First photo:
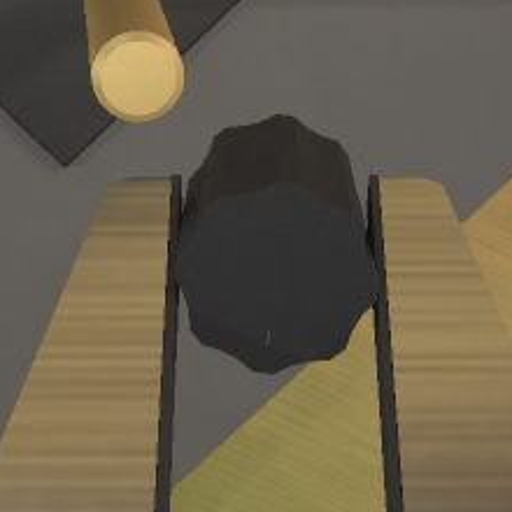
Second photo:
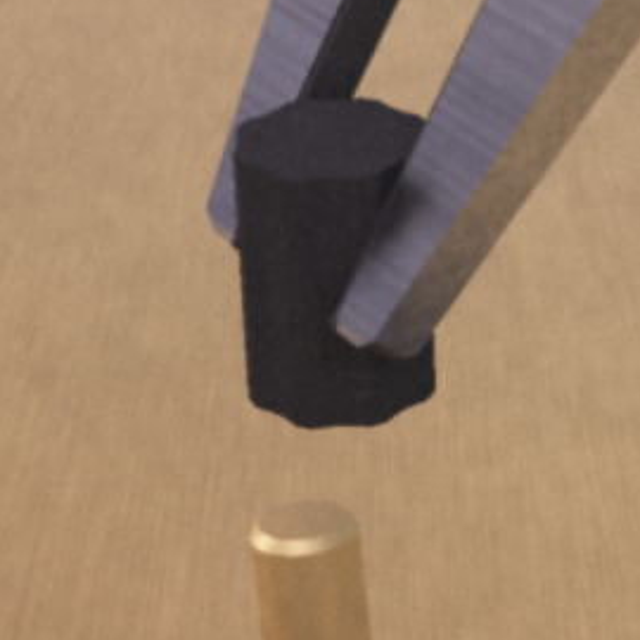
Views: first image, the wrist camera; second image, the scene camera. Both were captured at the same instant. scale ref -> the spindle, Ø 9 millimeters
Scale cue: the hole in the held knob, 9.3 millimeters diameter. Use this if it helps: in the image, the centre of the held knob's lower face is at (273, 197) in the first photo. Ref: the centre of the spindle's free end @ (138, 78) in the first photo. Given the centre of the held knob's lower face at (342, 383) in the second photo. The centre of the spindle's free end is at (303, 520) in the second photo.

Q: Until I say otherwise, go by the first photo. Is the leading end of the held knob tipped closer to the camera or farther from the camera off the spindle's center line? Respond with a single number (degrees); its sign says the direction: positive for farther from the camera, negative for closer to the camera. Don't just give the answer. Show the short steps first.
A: If it were straight, the held knob would be seen about 19° from end-on
It's seen about 17° from end-on
Its tail end leans 19 - 17 = 2° closer to the camera, so its leading end points farther from the camera
=> 2
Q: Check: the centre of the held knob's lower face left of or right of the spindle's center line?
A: Right
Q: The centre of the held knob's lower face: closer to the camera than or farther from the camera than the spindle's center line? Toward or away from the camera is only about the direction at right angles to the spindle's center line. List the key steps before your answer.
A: The first photo: leading end at (273, 197), spindle at (138, 78)
The second photo: leading end at (342, 383), spindle at (303, 520)
Let g be the gap along the axis, d the offset away from the first photo's camera, and s the offset to the right in the first photo
s ≈ 8.2 mm
In the first photo it looks 14.0 mm out along the axis: 0.22 g + 0.97 d - 0.13 s = 14.0
In the second photo it looks 11.2 mm out along the axis: 0.9 g + 0.3 d + 0.31 s = 11.2
Solving: g = 4.8 mm, d = 14.4 mm
=> Farther
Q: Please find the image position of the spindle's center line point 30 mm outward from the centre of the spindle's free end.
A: (157, 161)
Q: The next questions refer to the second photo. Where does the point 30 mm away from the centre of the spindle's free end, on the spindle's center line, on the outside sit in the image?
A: (264, 171)
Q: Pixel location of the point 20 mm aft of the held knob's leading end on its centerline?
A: (332, 173)
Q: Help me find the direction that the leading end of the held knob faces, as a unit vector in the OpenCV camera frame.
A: [0.00, 0.92, 0.39]
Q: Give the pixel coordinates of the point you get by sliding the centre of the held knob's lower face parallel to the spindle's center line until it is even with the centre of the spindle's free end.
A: (348, 432)
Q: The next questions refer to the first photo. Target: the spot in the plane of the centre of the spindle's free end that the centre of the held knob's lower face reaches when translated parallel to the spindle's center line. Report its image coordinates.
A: (267, 184)
